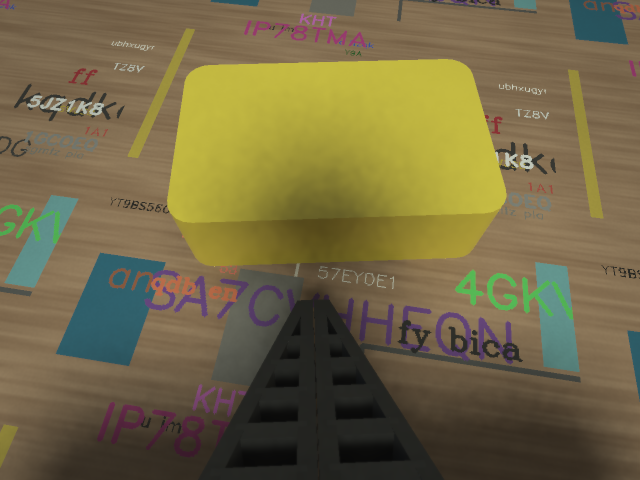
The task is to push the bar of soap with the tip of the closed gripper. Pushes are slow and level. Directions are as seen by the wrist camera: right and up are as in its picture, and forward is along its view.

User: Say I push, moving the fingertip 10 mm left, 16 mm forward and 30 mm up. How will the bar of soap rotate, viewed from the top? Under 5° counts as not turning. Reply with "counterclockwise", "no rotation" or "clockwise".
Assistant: clockwise

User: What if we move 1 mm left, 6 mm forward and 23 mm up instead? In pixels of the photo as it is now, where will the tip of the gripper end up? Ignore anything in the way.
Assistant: (309, 235)
